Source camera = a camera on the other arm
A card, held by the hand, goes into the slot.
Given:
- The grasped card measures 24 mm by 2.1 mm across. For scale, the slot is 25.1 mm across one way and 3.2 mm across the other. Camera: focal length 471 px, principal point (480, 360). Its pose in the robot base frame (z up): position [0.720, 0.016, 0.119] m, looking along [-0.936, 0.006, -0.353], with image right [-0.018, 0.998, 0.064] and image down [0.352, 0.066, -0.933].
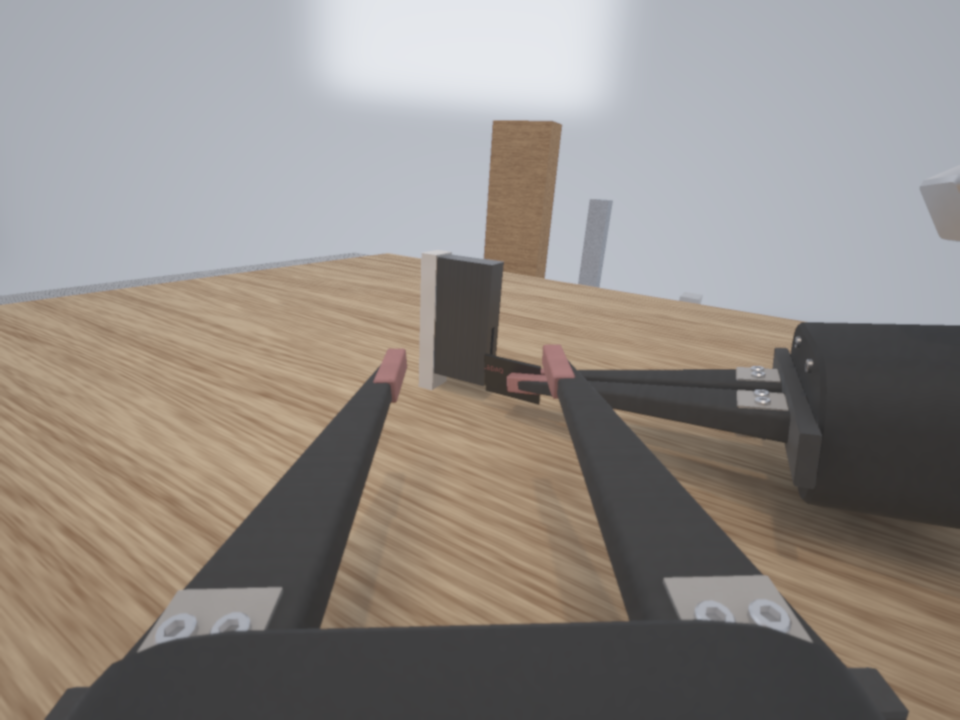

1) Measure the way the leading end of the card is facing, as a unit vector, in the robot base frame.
[-0.43, -0.90, 0.00]

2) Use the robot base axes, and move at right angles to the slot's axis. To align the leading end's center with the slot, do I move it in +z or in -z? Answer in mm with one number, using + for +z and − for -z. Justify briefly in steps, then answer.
Move down in the image ≈ -13.4 mm, along [0.34, -0.17, -0.92]
Move away from the camera ≈ 7.1 mm, along [-0.83, 0.40, -0.38]
z: -13.4 × -0.92 + 7.1 × -0.38 = 9.6 mm
Answer: +9.6

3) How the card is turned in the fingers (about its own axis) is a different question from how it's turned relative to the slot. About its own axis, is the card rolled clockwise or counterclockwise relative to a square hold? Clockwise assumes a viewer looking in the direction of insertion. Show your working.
Across its leading end, its midline runs from (484, 354) to (486, 389)
Square in the fingers, that would run from (486, 352) to (483, 392)
So it's rolled about 14° counterclockwise
Answer: counterclockwise

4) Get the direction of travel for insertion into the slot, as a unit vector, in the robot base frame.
[-0.43, -0.90, 0.00]

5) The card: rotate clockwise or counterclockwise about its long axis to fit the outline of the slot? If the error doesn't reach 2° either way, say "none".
clockwise

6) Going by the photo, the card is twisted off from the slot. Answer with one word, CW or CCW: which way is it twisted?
CCW

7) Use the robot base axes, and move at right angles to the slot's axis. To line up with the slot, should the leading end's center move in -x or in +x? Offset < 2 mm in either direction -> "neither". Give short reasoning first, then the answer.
Move down in the image ≈ -13.4 mm, along [0.34, -0.17, -0.92]
Move away from the camera ≈ 7.1 mm, along [-0.83, 0.40, -0.38]
x: -13.4 × 0.34 + 7.1 × -0.83 = -10.4 mm
Answer: -x

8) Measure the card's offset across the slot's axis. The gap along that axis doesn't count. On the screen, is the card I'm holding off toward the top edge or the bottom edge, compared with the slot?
bottom

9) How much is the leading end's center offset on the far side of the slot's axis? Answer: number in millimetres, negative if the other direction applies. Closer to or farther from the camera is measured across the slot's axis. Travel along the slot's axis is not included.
-7.1

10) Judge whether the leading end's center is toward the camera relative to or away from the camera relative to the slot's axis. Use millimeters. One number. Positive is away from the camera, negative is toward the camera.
-7.1

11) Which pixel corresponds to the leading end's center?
(485, 372)

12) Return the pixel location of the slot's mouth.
(491, 349)

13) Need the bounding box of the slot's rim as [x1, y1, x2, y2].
[488, 327, 494, 370]

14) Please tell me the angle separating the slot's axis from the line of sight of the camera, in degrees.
67°

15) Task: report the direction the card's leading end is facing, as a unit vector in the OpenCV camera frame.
[-0.89, -0.21, 0.40]

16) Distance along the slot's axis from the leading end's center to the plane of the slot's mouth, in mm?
2.5 mm

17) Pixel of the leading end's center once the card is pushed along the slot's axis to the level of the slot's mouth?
(481, 371)

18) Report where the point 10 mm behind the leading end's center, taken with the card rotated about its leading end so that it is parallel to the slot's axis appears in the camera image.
(501, 376)

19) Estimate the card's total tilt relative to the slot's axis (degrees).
0°
